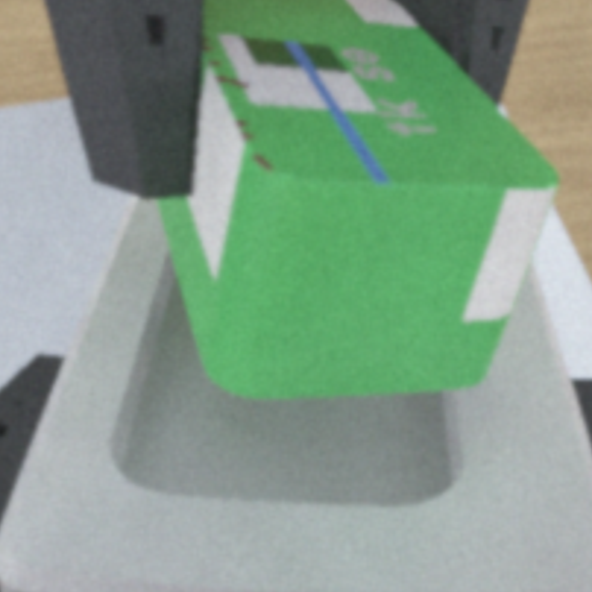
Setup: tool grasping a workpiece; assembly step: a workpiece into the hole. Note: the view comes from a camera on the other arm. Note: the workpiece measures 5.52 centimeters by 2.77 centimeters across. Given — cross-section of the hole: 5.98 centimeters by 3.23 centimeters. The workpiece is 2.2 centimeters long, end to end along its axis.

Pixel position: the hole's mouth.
[296, 309]
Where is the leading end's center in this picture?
[285, 227]
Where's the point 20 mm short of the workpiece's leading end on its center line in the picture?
[324, 63]
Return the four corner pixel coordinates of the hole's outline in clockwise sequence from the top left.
[190, 179], [423, 190], [470, 506], [96, 487]
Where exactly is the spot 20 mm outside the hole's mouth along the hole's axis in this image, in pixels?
[301, 148]
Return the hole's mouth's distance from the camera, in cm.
11.1 cm
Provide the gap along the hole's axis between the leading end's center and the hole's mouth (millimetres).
8.5 mm
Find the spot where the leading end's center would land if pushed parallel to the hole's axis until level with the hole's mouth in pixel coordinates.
[284, 291]
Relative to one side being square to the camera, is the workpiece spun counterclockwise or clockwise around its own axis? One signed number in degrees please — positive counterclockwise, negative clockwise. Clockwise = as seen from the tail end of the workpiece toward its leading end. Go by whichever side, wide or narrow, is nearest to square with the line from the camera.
22
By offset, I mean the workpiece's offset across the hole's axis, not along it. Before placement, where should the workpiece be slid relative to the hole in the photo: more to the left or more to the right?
It should be slid more to the right.
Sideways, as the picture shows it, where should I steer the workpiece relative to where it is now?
Further right
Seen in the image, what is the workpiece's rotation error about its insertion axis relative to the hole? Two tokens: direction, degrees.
anticlockwise 18
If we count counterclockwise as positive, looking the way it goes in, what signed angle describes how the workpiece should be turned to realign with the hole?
-18°
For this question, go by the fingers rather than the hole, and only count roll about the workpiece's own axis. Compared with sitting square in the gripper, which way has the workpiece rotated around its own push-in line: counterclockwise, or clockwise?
It has rotated clockwise, by 19 degrees.
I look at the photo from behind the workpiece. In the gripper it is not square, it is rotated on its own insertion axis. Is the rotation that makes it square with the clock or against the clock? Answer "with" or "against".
against
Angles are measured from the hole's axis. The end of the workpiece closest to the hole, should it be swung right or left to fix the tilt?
It should be swung right.
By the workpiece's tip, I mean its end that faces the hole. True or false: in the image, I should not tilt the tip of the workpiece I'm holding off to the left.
True
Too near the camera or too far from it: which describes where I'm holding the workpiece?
Too far from it.
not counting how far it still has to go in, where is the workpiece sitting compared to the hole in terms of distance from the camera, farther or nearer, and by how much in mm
farther, 3.7 mm
